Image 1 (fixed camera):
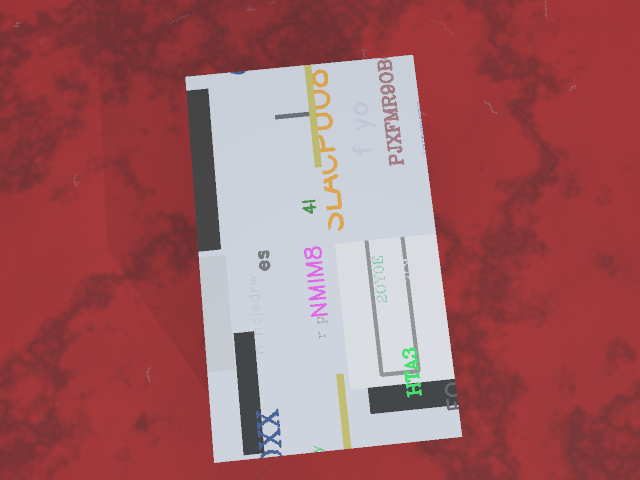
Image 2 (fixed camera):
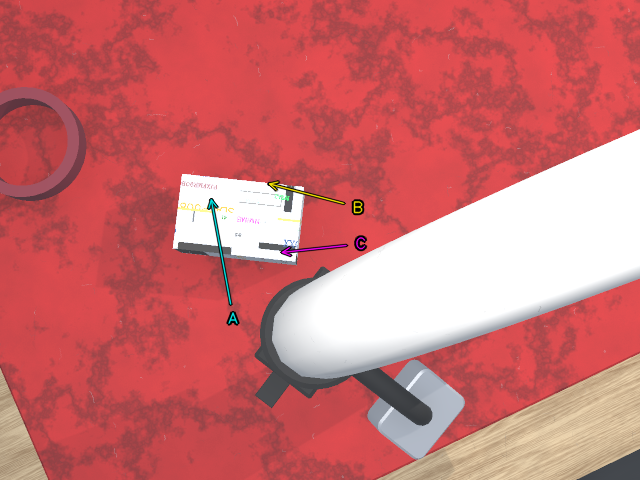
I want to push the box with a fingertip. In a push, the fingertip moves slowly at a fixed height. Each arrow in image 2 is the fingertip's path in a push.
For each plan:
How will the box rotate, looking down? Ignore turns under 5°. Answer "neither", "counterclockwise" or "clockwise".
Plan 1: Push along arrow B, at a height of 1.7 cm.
counterclockwise
